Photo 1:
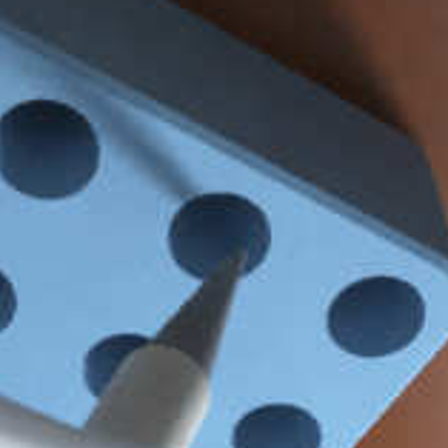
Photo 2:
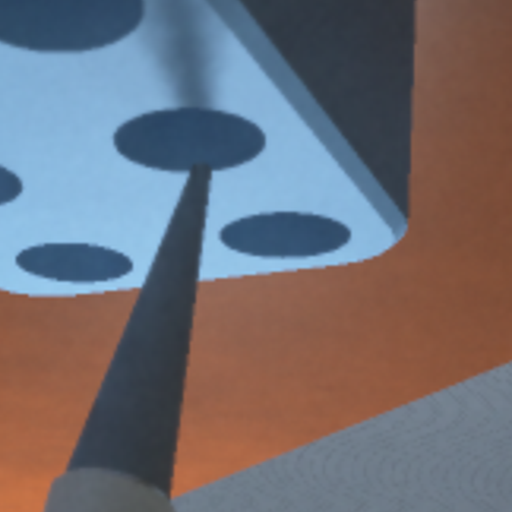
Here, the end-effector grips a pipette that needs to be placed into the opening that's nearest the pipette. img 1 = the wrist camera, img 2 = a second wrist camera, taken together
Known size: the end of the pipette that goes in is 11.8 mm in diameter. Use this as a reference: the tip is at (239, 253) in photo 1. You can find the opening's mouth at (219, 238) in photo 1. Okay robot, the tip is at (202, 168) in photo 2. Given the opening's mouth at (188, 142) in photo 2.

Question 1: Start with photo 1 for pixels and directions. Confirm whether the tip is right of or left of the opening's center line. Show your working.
Tip at (239, 253), opening at (219, 238)
Gap along the axis ≈ 1.7 mm
Pushed straight in, it lands at (239, 248)
Its miss has a component of 19.6 px right
Scale that way ≈ 5.93 px/mm
Offset = 19.6 / 5.93 = 3.3 mm
Final answer: right

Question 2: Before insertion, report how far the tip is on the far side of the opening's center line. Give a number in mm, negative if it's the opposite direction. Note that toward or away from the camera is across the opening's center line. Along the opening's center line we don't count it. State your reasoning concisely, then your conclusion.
Photo 1: tip at (239, 253), opening at (219, 238)
Photo 2: tip at (202, 168), opening at (188, 142)
Let g be the gap along the axis, d the offset away from photo 1's camera, and s the offset to the right in photo 1
s ≈ 3.3 mm
In photo 1 it looks 2.6 mm out along the axis: 0.52 g + 0.86 d - 0.01 s = 2.6
In photo 2 it looks 3.0 mm out along the axis: 0.91 g + 0.35 d + 0.21 s = 3.0
Solving: g = 1.8 mm, d = 2.0 mm
Final answer: 2.0

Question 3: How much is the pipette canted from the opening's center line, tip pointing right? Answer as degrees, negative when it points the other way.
16

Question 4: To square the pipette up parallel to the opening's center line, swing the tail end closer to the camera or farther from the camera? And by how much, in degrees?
7° farther
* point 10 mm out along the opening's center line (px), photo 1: (220, 271)
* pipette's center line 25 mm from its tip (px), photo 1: (199, 324)
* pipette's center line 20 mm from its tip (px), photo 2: (163, 313)
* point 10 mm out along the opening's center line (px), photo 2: (183, 225)
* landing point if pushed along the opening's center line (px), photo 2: (203, 155)
